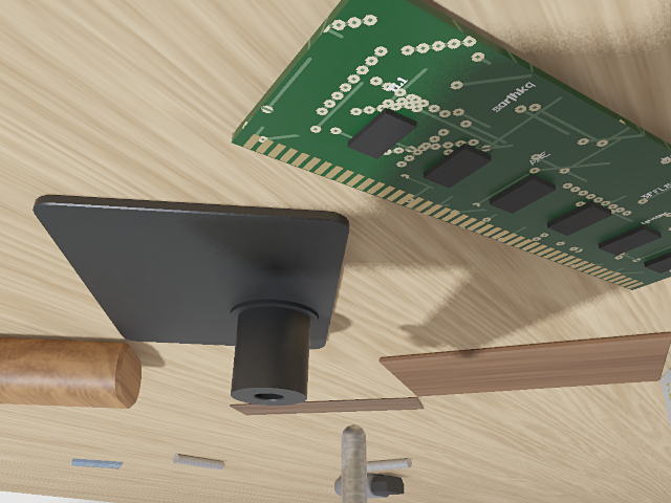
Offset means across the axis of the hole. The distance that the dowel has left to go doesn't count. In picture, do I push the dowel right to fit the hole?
No
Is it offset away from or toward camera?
Toward
